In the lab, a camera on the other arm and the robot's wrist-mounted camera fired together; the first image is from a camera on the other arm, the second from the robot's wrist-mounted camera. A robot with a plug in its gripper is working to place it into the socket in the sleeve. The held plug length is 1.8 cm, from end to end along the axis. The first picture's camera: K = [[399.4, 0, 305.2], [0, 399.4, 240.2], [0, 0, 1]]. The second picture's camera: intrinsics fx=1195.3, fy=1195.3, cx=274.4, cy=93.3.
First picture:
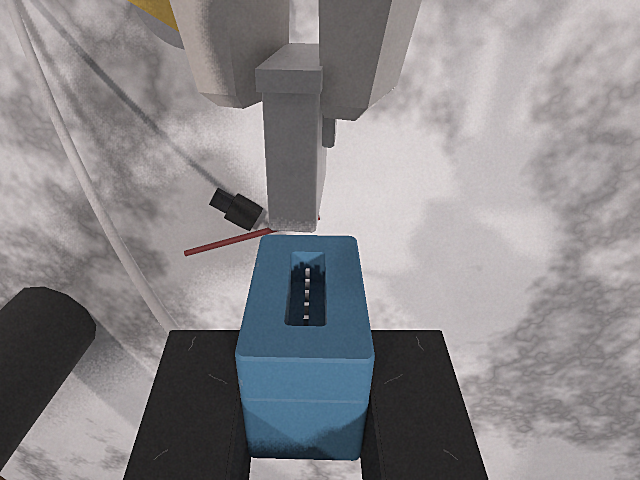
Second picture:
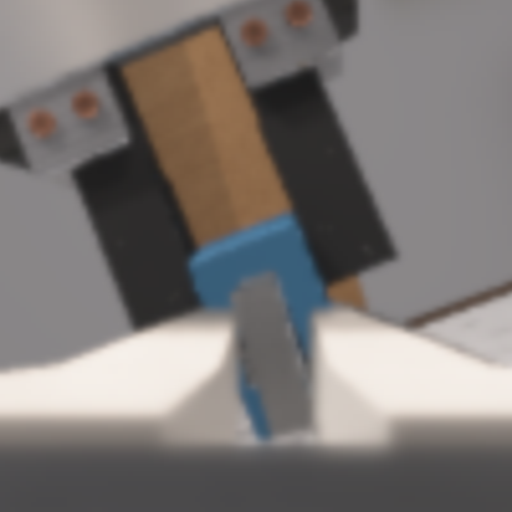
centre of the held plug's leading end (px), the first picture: (301, 198)
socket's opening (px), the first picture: (307, 284)
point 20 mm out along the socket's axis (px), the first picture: (307, 168)
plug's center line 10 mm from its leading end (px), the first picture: (301, 123)
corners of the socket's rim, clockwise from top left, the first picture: (291, 251), (325, 252), (327, 326), (283, 325)
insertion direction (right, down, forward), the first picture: [0.00, 0.84, 0.54]
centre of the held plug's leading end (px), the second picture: (274, 335)
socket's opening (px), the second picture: (277, 332)
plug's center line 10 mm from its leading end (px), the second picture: (274, 348)
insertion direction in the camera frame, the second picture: [0.01, 0.02, 1.00]
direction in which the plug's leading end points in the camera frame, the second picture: [0.01, 0.02, 1.00]
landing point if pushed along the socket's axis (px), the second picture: (275, 316)
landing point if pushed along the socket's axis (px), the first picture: (301, 294)

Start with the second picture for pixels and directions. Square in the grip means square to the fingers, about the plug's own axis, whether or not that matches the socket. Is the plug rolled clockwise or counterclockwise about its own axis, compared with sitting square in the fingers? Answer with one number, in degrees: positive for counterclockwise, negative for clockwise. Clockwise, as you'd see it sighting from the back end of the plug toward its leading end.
17

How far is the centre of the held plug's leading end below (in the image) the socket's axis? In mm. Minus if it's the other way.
-2.6

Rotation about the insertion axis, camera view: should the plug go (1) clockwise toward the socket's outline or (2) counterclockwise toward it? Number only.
2

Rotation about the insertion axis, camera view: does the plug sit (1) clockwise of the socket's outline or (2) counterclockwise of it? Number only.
1
